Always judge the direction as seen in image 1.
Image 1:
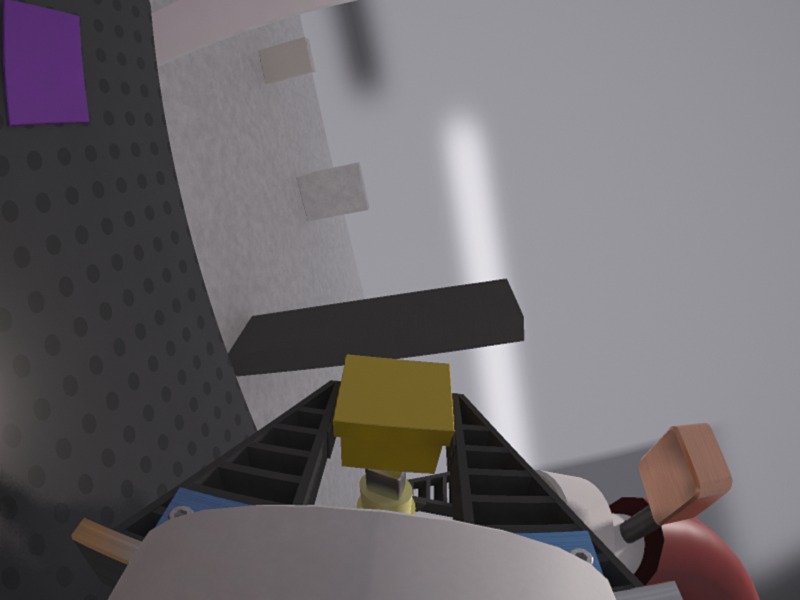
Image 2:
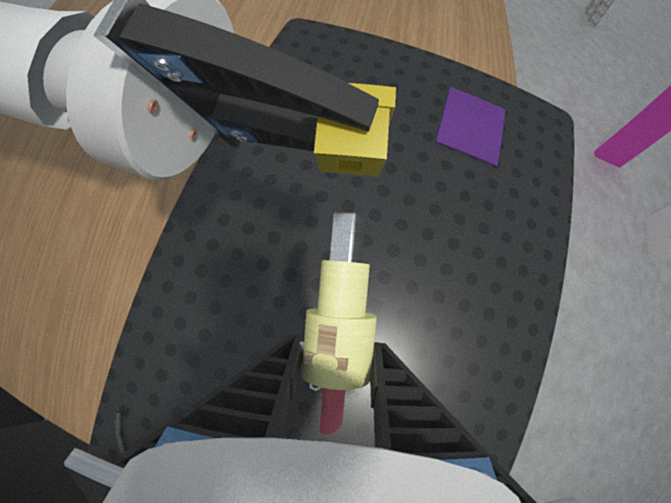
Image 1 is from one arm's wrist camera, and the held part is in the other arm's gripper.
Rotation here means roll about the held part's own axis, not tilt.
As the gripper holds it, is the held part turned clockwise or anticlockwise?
Clockwise
